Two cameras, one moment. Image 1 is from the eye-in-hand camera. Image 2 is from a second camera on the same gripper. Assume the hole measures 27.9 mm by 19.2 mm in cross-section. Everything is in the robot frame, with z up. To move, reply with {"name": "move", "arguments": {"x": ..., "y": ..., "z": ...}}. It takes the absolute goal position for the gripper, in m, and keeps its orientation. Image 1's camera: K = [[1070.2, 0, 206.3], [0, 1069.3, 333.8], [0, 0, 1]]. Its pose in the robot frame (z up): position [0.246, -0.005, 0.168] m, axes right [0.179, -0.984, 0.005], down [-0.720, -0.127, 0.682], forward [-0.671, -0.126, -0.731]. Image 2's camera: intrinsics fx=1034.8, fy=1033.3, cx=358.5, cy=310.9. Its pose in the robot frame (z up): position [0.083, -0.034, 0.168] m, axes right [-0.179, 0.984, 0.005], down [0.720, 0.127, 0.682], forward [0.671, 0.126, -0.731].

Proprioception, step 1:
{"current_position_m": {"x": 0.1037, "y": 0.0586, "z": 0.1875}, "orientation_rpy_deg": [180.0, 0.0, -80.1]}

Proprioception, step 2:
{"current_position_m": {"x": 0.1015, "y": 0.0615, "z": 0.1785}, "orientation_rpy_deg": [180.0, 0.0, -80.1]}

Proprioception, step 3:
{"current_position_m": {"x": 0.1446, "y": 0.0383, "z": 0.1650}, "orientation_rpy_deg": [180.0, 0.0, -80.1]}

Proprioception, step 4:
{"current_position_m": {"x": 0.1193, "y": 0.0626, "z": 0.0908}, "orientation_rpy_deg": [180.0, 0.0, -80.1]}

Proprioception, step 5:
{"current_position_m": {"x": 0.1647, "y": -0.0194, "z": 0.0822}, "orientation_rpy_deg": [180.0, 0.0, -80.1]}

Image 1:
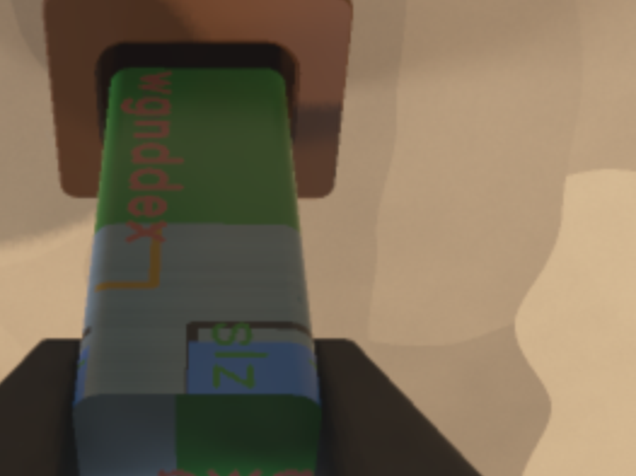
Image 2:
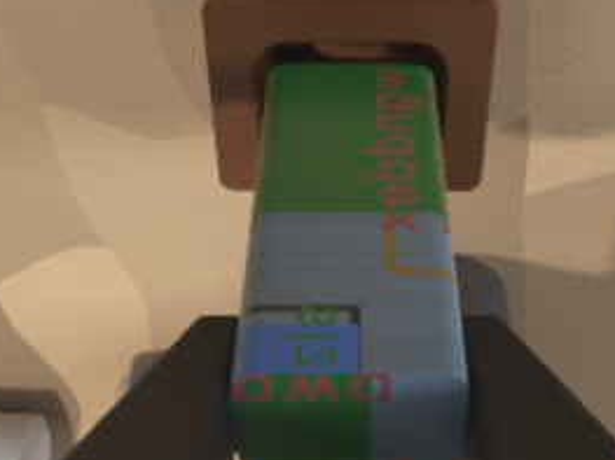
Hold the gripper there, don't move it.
{"name": "move", "arguments": {"x": 0.1647, "y": -0.0194, "z": 0.0822}}
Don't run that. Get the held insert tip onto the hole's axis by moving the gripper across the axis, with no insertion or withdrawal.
{"name": "move", "arguments": {"x": 0.1650, "y": -0.0193, "z": 0.0822}}
